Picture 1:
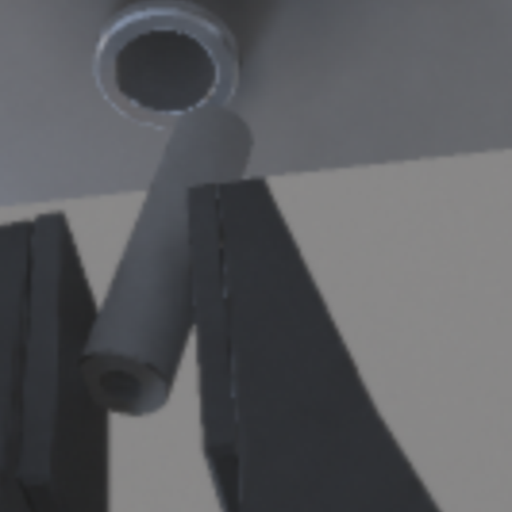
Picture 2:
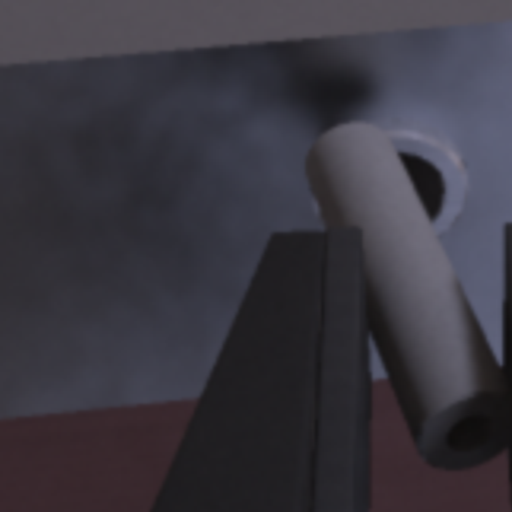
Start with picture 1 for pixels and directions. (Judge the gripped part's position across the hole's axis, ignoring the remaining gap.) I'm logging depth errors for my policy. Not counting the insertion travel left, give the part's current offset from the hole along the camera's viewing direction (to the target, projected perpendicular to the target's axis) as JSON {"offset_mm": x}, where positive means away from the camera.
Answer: {"offset_mm": 4.5}
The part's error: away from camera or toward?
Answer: Away from the camera.
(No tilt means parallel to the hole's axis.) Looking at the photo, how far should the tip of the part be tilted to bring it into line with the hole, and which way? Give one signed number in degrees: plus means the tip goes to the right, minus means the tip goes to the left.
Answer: -10°
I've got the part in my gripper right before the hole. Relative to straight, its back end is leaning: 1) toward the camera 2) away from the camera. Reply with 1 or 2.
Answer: 2
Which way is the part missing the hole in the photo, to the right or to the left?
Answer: It's missing it to the right.
